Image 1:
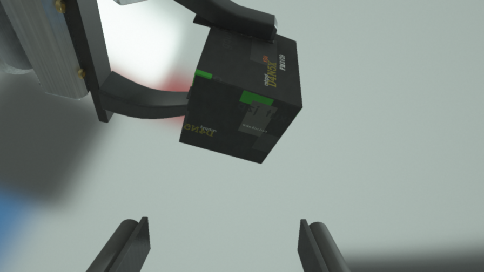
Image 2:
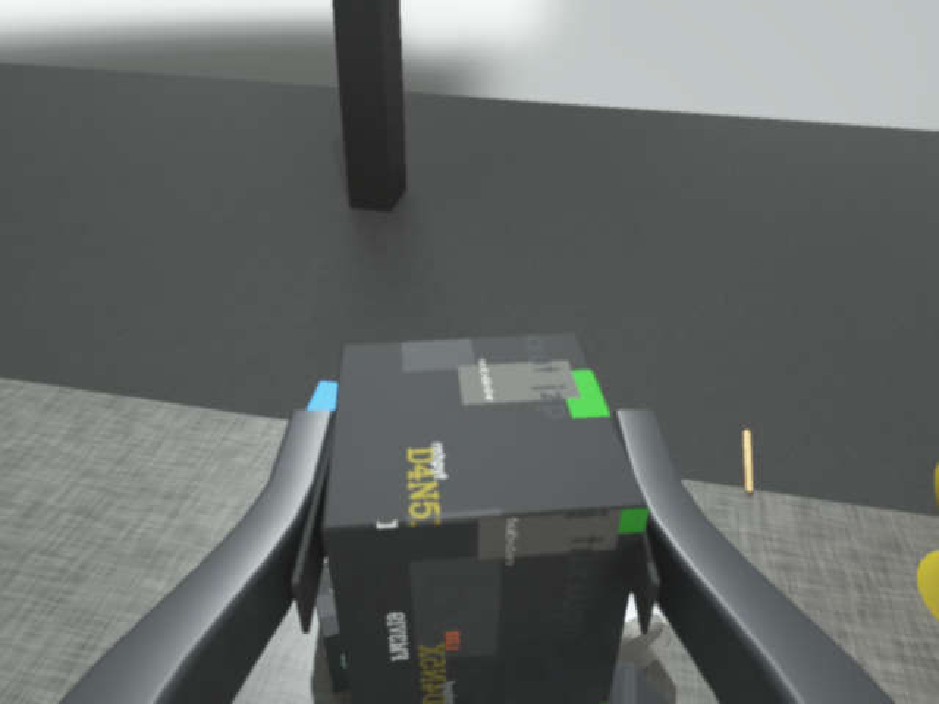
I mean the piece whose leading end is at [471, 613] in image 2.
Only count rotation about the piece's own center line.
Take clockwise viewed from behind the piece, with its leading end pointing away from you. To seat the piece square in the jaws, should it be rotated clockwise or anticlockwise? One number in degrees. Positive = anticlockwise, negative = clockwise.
-5

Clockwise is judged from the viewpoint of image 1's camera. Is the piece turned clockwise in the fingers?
Yes

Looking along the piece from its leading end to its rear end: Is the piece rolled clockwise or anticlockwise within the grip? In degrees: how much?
Clockwise, 5 degrees

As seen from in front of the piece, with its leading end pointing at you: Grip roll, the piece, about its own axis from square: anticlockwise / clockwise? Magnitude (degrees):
Clockwise, 5 degrees
